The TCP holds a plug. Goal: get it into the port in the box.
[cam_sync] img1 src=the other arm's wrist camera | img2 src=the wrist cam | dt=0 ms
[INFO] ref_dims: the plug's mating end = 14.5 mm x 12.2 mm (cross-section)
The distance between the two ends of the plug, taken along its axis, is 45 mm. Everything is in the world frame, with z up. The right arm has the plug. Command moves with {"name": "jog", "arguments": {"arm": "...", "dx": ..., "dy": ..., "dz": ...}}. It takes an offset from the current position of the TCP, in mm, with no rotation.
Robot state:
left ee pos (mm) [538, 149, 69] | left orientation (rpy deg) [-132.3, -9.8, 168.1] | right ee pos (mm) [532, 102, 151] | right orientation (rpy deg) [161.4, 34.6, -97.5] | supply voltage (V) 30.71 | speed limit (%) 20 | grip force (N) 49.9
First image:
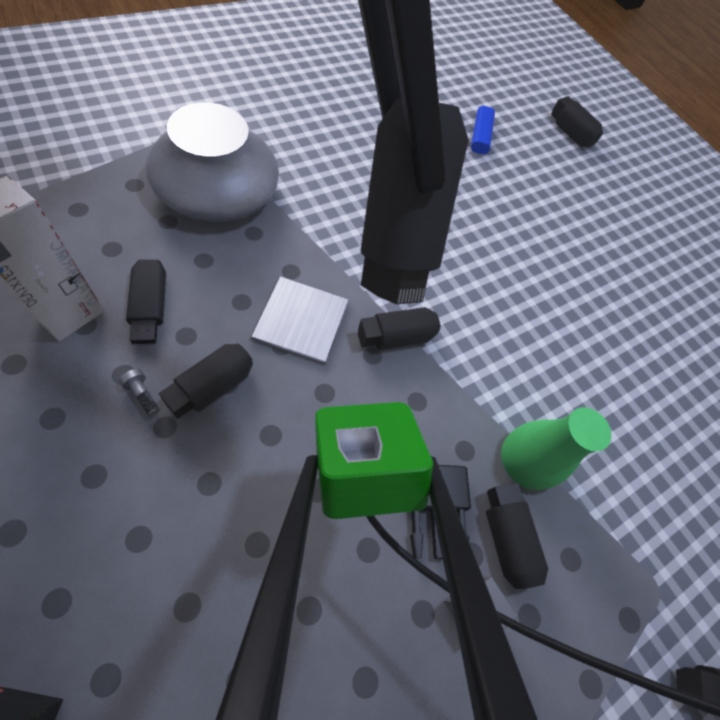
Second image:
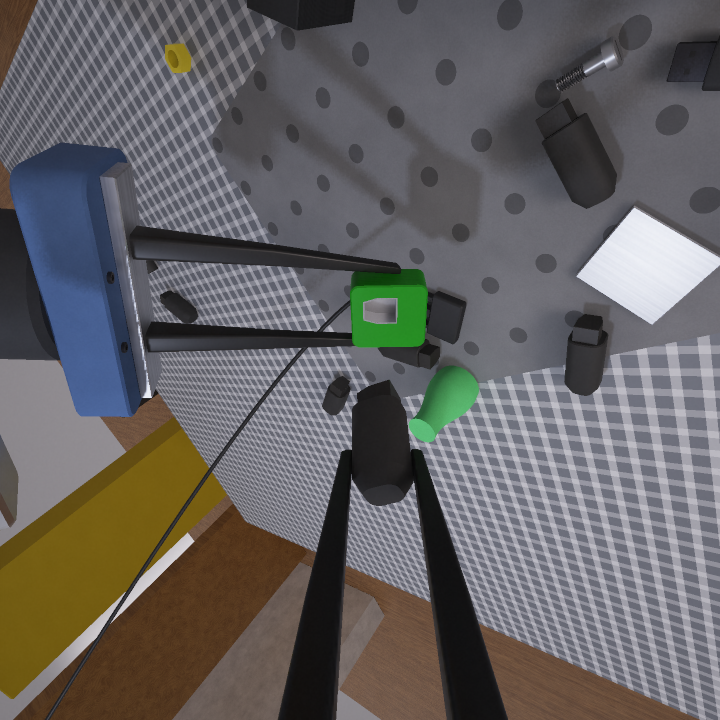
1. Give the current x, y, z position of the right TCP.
[532, 102, 151]
